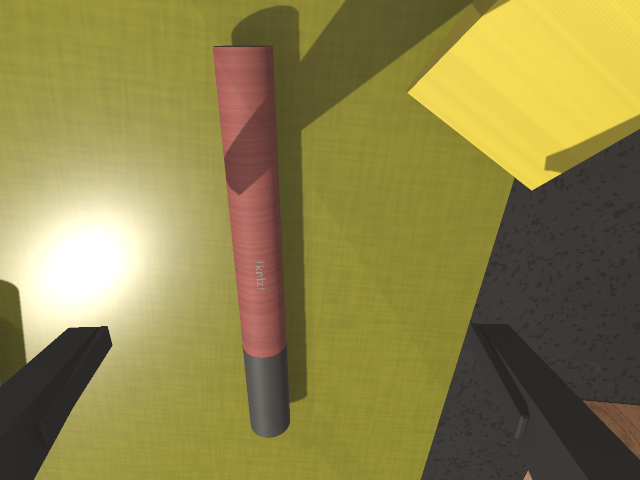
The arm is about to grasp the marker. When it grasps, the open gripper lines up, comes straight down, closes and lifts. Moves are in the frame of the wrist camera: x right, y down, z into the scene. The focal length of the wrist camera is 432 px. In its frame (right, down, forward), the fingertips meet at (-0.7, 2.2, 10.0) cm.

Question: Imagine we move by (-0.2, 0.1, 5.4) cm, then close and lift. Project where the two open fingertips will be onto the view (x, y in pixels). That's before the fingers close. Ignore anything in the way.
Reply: (179, 303) and (412, 301)

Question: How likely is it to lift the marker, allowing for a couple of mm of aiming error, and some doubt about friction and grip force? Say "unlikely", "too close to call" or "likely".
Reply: likely
